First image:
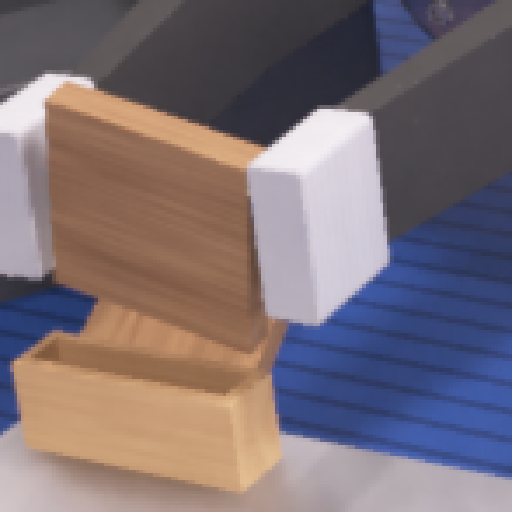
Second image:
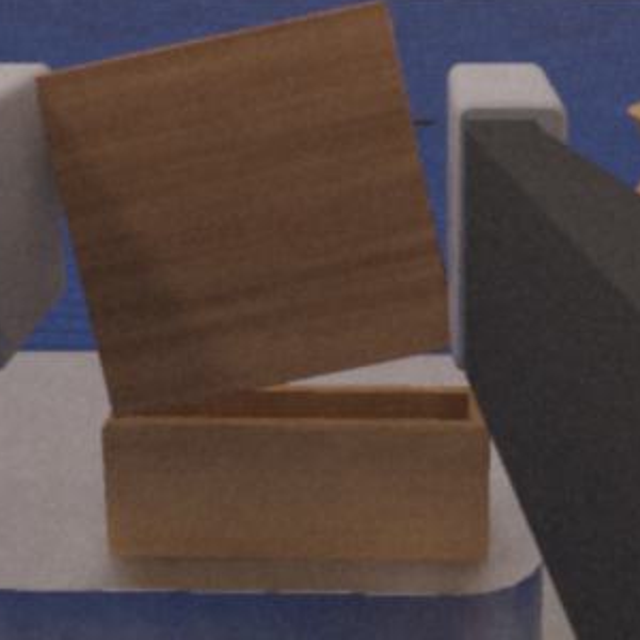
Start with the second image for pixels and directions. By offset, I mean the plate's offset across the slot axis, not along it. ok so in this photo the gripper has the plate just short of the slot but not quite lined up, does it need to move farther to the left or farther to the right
farther to the right
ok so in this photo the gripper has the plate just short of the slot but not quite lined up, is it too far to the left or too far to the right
too far to the left
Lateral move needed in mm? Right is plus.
1 mm
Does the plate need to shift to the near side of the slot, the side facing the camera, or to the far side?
far
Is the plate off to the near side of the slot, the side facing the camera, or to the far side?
near
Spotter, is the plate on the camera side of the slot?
Yes
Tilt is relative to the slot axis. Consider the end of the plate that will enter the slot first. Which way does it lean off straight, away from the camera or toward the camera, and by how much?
Toward the camera, 9°
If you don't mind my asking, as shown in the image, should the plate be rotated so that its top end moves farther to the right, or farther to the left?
Its top end should move 11° farther to the right.
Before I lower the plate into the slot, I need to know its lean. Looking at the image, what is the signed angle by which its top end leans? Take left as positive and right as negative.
11°
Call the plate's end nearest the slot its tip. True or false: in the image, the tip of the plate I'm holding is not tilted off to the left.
True
